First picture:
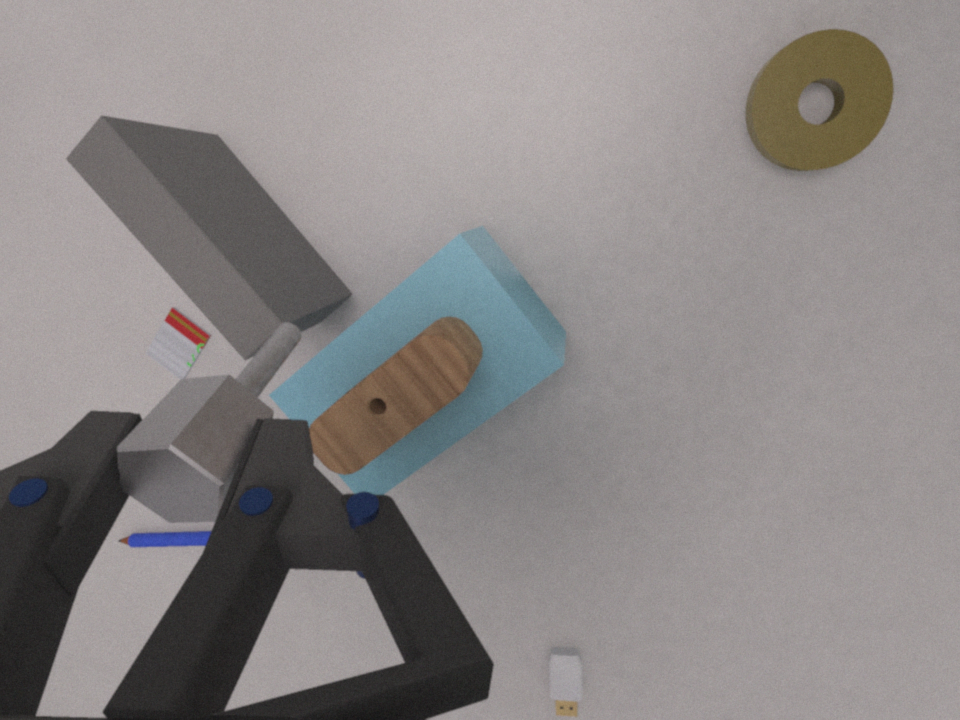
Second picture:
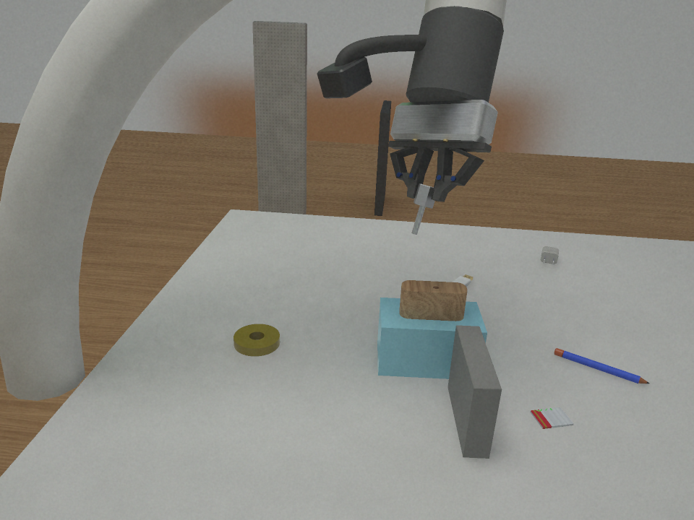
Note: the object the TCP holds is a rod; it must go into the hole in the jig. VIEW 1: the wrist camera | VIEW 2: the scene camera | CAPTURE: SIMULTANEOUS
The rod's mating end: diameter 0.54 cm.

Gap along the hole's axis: 69.4 mm
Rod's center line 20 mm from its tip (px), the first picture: (246,388)
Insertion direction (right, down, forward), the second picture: [-0.03, 0.91, 0.42]
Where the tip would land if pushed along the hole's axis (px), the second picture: (408,299)

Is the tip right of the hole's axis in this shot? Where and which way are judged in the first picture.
Yes

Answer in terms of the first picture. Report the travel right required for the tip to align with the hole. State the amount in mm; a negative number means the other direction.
-4.6
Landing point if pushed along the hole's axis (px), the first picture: (385,286)

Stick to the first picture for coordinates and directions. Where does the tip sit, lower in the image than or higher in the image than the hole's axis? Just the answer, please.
Higher

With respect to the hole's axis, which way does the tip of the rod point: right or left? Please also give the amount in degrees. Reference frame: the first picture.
1 deg right

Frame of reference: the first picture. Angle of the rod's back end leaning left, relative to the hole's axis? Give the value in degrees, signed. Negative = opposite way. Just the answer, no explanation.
+1
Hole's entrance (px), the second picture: (436,287)
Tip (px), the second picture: (414,233)

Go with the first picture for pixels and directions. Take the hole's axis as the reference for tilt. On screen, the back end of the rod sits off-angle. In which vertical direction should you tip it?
Up

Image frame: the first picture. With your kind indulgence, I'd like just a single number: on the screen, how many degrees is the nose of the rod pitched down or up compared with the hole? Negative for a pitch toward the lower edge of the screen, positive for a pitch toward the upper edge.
+20°
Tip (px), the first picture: (289,333)
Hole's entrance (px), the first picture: (377,406)
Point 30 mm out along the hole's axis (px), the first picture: (346,440)
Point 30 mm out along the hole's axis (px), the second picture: (439,260)

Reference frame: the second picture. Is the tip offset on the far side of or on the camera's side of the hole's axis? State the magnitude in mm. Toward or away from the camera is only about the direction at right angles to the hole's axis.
33.3 mm to the camera's side

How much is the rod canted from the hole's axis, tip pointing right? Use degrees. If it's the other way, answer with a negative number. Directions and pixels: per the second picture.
-11

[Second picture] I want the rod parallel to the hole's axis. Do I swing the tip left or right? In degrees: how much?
11 deg right
